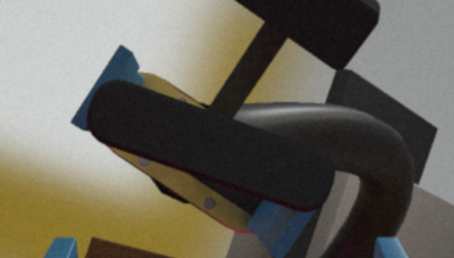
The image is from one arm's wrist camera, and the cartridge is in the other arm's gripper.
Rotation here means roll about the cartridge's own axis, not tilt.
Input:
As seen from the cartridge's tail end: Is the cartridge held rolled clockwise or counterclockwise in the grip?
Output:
clockwise
